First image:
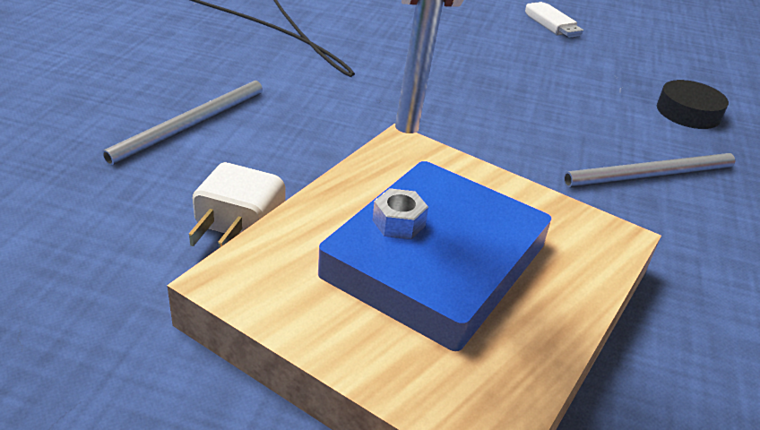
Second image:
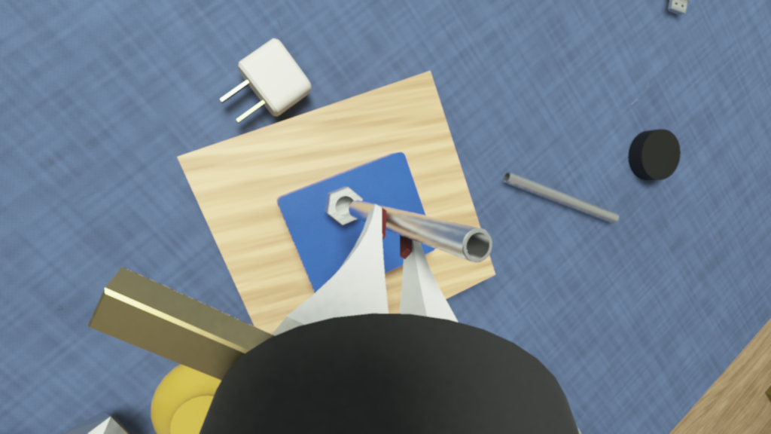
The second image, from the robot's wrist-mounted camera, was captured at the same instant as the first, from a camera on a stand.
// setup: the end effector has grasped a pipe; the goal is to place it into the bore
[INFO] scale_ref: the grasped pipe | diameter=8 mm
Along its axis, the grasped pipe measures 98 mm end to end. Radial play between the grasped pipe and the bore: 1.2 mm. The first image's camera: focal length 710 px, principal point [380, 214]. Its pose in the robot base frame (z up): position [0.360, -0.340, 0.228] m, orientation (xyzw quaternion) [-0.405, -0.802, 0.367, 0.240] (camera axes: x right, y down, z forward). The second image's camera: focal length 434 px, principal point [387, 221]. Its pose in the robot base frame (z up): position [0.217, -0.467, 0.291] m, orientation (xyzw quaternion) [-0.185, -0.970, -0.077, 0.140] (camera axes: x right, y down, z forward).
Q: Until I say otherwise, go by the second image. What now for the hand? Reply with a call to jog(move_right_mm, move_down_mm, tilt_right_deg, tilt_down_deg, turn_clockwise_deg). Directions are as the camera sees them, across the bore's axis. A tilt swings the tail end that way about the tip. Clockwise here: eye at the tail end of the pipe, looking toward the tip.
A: jog(1.4, 0.8, -3, -1, 0)
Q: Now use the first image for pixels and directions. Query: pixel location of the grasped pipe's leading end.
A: [406, 127]
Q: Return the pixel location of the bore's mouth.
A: [401, 203]
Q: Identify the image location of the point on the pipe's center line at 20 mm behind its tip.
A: [416, 72]
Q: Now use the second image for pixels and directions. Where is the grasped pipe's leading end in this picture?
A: [357, 209]
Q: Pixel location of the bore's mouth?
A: [345, 206]
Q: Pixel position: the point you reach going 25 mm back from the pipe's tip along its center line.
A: [375, 214]
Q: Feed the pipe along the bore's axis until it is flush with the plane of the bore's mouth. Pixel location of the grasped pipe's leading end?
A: [342, 204]
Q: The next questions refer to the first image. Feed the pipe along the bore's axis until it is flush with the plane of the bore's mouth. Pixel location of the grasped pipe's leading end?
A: [397, 203]
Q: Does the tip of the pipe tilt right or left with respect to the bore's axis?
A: Left
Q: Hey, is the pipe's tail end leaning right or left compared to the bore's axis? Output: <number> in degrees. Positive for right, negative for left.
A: +3
